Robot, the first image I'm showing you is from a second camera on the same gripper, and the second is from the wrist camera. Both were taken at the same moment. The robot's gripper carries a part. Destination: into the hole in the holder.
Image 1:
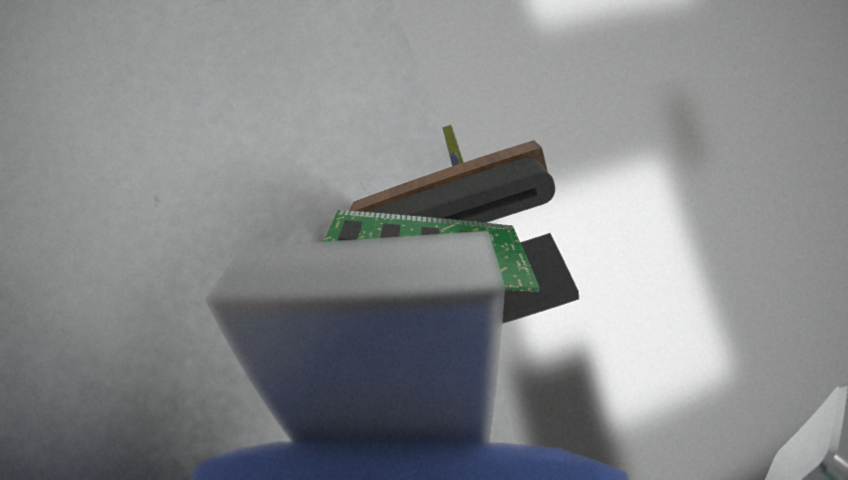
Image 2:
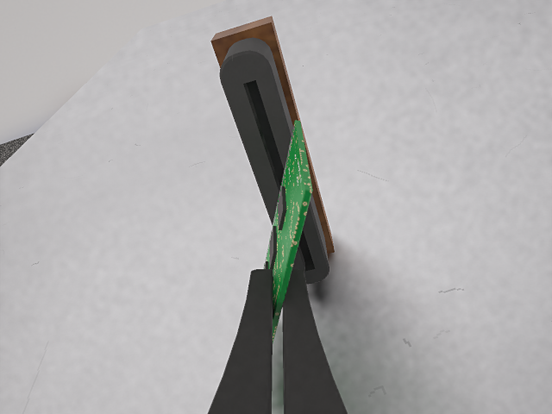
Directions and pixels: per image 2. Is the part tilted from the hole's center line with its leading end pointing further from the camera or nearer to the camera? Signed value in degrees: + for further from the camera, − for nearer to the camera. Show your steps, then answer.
Leading end at [276, 220]
30 mm back along its center line: [277, 282]
If it were straight, that would be at [275, 282]
The difference has a component of 0.7 px nearer to the camera
At about 2.78 px/mm, that's 0.7 / 2.78 = 0.3 mm
Its back end leans asin(0.3 / 30) = 1° that way, so its leading end points further from the camera
Answer: +1

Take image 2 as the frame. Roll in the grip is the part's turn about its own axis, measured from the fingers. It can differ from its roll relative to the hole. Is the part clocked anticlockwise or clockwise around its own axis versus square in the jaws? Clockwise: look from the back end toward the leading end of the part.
clockwise

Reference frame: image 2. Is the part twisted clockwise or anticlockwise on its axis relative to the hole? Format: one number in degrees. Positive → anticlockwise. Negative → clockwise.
-26

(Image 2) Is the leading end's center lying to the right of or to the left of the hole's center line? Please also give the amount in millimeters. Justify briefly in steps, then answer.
Leading end at [276, 220], hole at [284, 188]
Gap along the axis ≈ 3.4 mm
Pushed straight in, it lands at [276, 214]
Its miss has a component of 8.2 px to the left
Scale that way ≈ 3.03 px/mm
Offset = 8.2 / 3.03 = 2.7 mm
Answer: 2.7 mm left

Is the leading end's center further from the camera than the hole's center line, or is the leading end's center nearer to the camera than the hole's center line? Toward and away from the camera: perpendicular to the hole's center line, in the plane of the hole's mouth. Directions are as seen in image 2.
further

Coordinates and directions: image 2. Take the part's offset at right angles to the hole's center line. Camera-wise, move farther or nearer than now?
Nearer
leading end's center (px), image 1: [426, 218]
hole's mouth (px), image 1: [451, 219]
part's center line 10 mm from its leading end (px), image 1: [426, 231]
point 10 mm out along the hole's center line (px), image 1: [453, 231]
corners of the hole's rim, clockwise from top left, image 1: [368, 242], [535, 187], [537, 195], [372, 249]
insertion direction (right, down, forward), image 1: [0.00, -0.51, 0.86]
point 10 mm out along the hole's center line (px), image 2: [284, 205]
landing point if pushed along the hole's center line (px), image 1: [426, 214]
